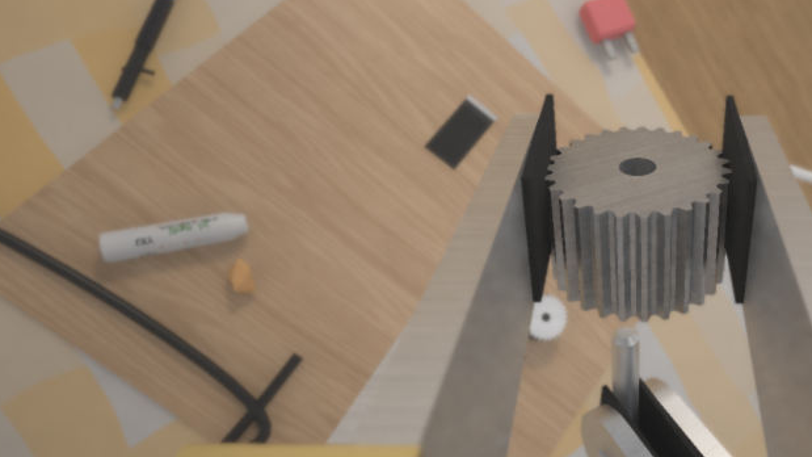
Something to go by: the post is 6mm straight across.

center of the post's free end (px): (625, 332)
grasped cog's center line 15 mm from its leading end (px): (637, 192)
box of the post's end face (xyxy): [617, 326, 633, 338]
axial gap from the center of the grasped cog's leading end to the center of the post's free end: 24.2 mm
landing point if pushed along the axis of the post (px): (637, 363)

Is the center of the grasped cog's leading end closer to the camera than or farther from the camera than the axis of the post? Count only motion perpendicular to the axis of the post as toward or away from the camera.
closer

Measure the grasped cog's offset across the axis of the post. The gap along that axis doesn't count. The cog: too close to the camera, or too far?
Too close
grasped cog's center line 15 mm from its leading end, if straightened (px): (639, 192)

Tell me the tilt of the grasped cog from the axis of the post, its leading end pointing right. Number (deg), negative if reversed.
1

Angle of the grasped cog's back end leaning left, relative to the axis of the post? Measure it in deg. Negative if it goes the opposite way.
1
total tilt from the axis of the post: 1 degree
